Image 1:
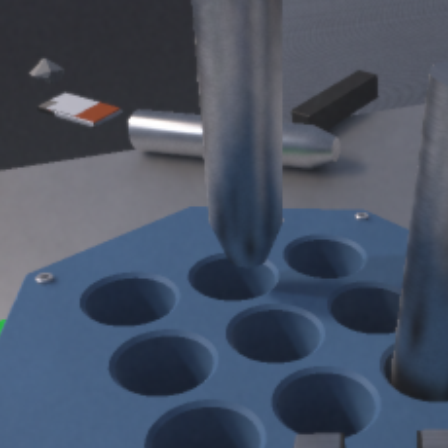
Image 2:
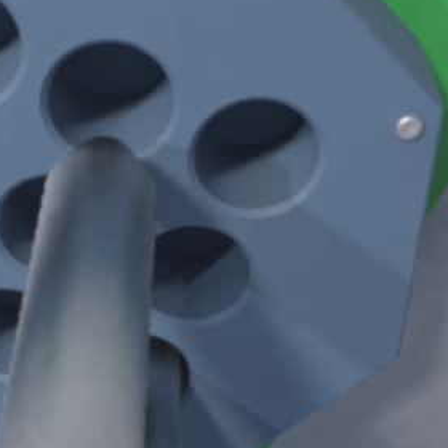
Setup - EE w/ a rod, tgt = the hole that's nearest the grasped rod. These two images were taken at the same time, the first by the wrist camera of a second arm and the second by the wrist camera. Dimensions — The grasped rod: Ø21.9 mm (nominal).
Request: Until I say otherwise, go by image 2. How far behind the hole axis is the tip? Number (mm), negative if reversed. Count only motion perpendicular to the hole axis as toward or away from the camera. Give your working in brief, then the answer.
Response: Image 2: tip at (104, 162), hole at (109, 105)
Image 1: tip at (247, 256), hole at (234, 275)
Let g be the gap along the axis, d the offset away from image 2's camera, and s the offset to the right in image 2
s ≈ -0.1 mm
In image 2 it looks 11.4 mm out along the axis: 0.46 g + 0.89 d = 11.4
In image 1 it looks 5.7 mm out along the axis: 0.84 g - 0.43 d + 0.33 s = 5.7
Solving: g = 10.6 mm, d = 7.3 mm
Final answer: 7.3

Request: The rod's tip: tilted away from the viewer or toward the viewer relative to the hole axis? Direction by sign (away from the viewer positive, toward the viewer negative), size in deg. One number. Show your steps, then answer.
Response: If it were straight, the rod would be seen about 30° from end-on
It's seen about 31° from end-on
Its rear end leans 31 - 30 = 1° away from the viewer, so its tip points toward the viewer
Final answer: -1

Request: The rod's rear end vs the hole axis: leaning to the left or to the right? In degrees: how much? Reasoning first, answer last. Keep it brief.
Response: Tip at (104, 162)
50 mm back along its center line: (85, 314)
If it were straight, that would be at (91, 312)
The difference has a component of 5.2 px to the left
At about 5.9 px/mm, that's 5.2 / 5.9 = 0.9 mm
Its rear end leans asin(0.9 / 50) = 1° that way, so its tip points to the right
Final answer: left, 1°
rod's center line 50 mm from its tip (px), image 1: (241, 98)
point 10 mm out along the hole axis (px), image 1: (233, 248)
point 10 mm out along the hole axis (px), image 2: (107, 129)
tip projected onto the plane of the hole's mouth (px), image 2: (106, 136)
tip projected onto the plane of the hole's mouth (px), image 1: (248, 285)
